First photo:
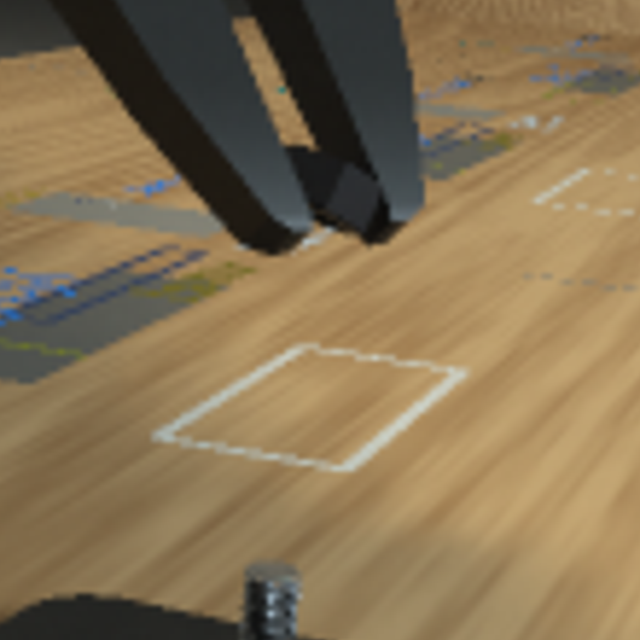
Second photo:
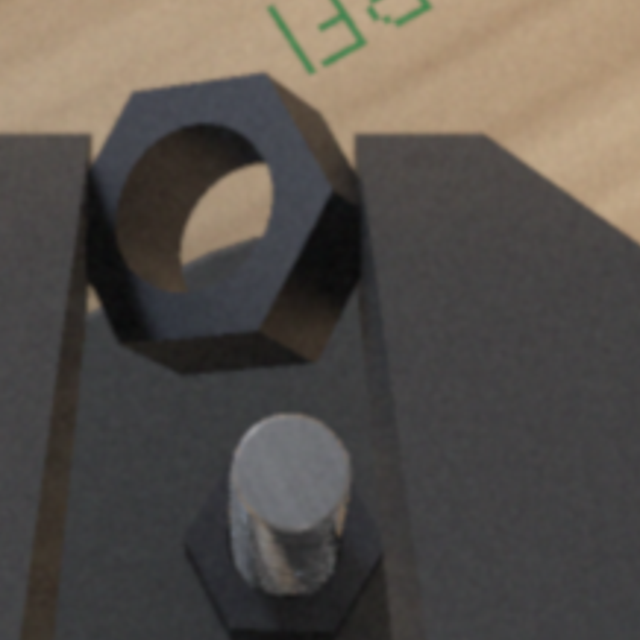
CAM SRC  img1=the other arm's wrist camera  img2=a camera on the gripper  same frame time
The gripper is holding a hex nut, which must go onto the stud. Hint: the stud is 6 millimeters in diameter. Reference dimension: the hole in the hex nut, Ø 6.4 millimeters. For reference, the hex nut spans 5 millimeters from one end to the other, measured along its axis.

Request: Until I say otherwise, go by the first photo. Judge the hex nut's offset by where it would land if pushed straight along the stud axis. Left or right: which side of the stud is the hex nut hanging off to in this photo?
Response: right
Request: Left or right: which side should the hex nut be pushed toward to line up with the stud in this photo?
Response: left
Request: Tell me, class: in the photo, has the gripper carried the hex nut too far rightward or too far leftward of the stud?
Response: It has carried it too far rightward.
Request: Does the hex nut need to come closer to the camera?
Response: Yes.
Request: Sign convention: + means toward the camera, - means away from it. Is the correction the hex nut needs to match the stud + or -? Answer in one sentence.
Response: The correction is +.
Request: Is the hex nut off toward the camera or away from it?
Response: away
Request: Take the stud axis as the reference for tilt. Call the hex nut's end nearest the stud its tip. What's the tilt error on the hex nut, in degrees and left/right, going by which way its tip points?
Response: 20° left
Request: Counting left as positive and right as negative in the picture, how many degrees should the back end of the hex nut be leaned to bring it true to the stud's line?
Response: 20°
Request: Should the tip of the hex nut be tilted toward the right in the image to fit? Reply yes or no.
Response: yes
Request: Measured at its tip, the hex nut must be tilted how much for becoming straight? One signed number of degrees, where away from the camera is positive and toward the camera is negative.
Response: +19°
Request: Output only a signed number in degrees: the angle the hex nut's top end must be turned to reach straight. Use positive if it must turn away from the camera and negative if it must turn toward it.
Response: -19
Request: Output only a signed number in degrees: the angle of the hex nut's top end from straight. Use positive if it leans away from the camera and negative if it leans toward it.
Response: 19
